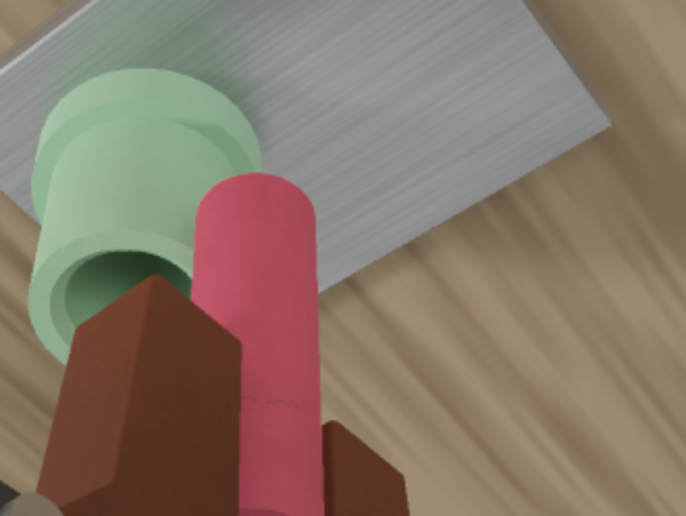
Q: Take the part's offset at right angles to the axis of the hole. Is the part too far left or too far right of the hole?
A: right
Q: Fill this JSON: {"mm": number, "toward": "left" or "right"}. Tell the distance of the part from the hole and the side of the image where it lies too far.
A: {"mm": 10.8, "toward": "right"}
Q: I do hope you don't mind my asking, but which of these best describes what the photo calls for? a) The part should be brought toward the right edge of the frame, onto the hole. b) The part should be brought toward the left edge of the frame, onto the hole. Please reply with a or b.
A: b
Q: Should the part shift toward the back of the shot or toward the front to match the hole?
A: Toward the back
